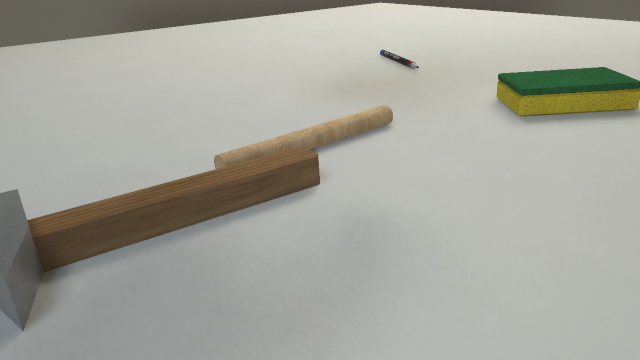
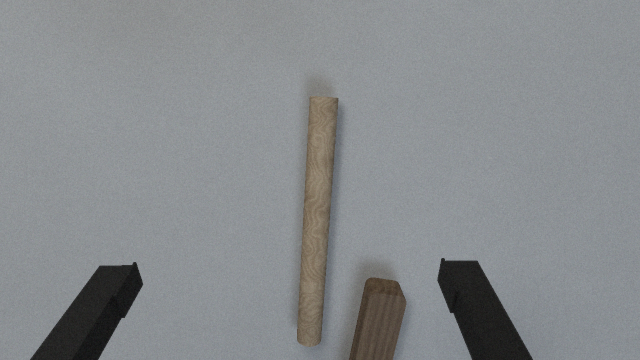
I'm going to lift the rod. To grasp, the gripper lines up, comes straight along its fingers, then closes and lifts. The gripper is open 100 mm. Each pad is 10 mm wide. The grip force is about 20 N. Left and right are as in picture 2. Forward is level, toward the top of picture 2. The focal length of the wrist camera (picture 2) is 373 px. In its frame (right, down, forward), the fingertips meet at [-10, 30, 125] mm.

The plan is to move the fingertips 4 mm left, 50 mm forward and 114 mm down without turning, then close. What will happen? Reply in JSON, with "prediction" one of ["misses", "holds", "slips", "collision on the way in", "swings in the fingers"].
{"prediction": "holds"}

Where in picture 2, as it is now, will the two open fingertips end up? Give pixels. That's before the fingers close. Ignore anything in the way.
[210, 105] and [378, 103]

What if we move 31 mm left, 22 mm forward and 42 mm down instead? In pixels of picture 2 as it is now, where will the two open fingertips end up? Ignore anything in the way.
[106, 179] and [339, 176]

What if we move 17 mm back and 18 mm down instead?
[166, 290] and [421, 286]
